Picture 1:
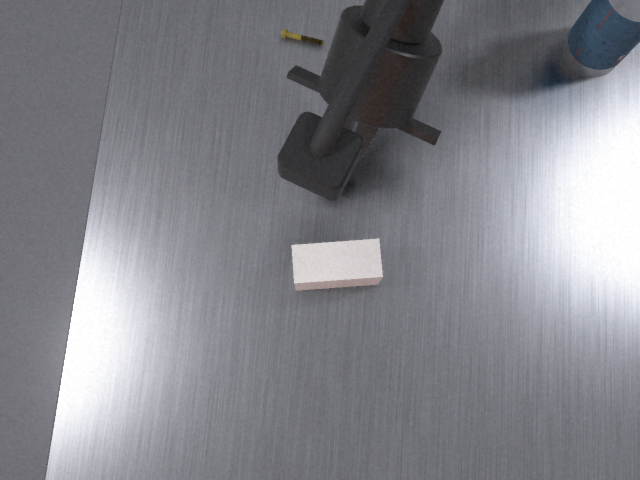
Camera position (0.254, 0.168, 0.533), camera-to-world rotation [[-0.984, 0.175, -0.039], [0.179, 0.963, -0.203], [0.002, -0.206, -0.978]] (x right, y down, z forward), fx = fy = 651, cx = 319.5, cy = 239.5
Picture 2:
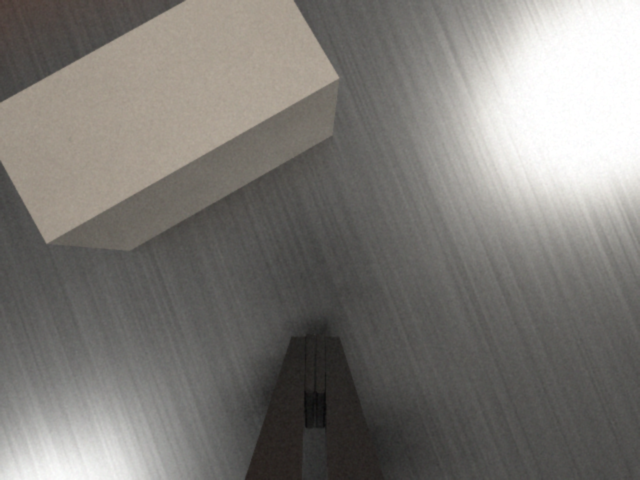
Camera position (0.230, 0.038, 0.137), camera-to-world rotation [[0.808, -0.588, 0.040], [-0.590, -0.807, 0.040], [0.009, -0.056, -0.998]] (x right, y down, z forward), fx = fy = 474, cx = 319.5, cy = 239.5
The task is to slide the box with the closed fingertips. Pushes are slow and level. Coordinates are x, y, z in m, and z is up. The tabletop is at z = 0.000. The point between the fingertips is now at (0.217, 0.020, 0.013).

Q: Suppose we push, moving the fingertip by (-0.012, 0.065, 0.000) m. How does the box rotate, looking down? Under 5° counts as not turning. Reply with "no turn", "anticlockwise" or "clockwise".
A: clockwise

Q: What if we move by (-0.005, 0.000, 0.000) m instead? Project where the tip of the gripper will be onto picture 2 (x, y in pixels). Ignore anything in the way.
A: (300, 363)
